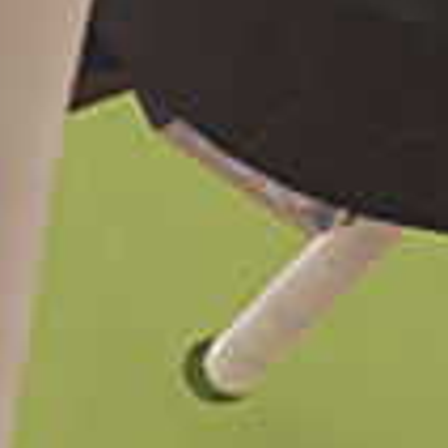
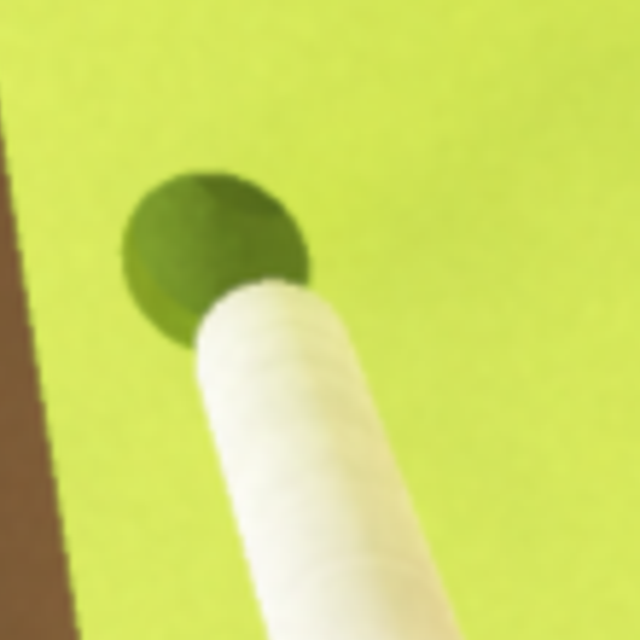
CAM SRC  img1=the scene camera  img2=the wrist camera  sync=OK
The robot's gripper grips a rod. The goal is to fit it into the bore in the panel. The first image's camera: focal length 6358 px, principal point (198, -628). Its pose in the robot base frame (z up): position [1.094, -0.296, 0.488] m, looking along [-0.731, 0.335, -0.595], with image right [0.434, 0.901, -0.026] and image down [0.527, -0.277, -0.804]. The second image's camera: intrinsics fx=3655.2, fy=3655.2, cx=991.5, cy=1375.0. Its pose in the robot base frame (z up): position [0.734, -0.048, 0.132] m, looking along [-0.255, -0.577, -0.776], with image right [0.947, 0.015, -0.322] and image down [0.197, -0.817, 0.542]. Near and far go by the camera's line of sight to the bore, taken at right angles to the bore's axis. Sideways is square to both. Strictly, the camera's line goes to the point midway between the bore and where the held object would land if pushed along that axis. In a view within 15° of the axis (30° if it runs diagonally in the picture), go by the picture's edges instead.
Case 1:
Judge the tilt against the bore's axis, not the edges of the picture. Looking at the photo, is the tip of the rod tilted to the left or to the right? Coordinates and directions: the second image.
To the left.
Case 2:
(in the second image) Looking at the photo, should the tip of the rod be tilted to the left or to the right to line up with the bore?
To the right.
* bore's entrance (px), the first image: (218, 370)
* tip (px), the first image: (233, 365)
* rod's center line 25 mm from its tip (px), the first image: (290, 308)
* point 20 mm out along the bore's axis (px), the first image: (245, 289)
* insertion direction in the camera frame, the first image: [-0.14, 0.55, 0.83]
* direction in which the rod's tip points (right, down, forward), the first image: [-0.22, 0.37, 0.90]
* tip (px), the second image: (274, 359)
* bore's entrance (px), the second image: (216, 265)
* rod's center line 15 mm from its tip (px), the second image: (321, 501)
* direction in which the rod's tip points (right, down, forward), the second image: [-0.26, -0.56, 0.79]
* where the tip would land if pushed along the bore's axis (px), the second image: (295, 287)
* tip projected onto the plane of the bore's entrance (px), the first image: (222, 399)
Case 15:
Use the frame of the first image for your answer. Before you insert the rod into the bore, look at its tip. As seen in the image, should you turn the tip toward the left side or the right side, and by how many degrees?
The right side, 8 degrees
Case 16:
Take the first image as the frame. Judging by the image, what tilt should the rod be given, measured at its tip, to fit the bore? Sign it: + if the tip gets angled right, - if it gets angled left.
8°
